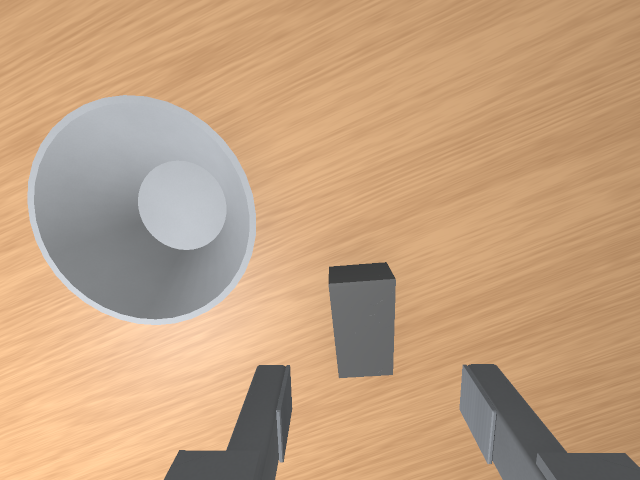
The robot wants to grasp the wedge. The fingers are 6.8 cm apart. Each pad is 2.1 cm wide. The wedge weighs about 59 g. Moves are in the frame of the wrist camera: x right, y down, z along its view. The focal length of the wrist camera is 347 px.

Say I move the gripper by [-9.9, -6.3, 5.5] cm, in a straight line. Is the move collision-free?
No

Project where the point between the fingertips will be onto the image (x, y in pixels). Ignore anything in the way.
[184, 234]

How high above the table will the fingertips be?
4.2 cm

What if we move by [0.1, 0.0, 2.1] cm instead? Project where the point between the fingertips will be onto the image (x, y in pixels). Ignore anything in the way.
[370, 367]

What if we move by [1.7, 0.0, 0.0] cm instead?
[417, 386]
